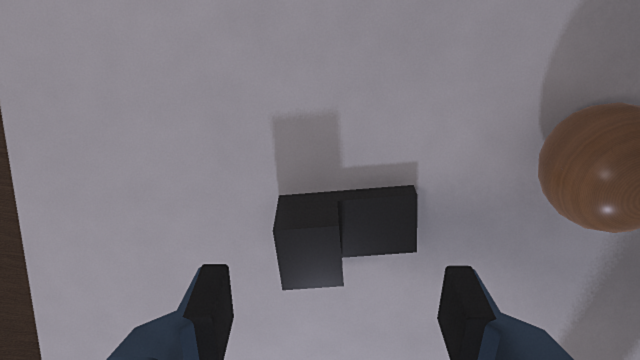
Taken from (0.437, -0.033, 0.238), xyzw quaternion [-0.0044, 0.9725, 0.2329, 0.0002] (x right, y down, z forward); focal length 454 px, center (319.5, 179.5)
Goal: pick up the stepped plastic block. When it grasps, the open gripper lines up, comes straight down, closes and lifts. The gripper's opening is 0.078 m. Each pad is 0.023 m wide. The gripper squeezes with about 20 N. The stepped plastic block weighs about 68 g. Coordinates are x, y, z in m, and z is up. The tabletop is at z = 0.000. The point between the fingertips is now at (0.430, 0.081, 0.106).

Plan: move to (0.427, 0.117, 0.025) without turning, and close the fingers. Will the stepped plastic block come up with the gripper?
Yes.

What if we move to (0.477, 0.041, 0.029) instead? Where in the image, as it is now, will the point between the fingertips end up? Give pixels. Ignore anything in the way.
(236, 119)

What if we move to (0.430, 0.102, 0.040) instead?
(331, 238)

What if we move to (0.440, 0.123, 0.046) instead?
(311, 278)

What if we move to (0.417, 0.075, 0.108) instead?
(371, 283)

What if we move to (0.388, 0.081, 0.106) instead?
(447, 293)

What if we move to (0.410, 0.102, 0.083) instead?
(379, 293)

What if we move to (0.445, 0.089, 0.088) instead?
(297, 277)

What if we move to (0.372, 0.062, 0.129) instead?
(529, 294)
